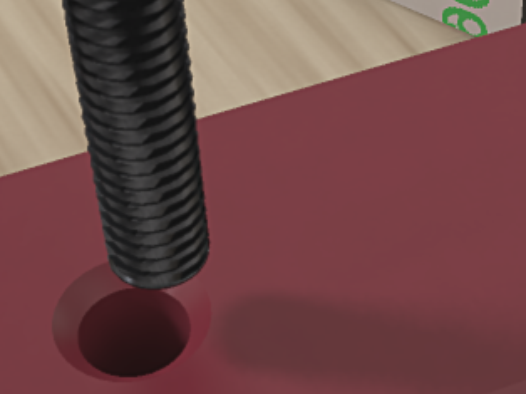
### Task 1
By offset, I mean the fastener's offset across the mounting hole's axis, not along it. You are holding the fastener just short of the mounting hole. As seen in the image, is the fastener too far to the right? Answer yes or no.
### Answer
Yes
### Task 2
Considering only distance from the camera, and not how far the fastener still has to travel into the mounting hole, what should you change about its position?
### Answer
Move it farther from the camera
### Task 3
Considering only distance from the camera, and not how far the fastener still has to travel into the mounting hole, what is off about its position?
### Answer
It is too close to the camera
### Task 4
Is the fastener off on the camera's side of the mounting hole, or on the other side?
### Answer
the camera's side
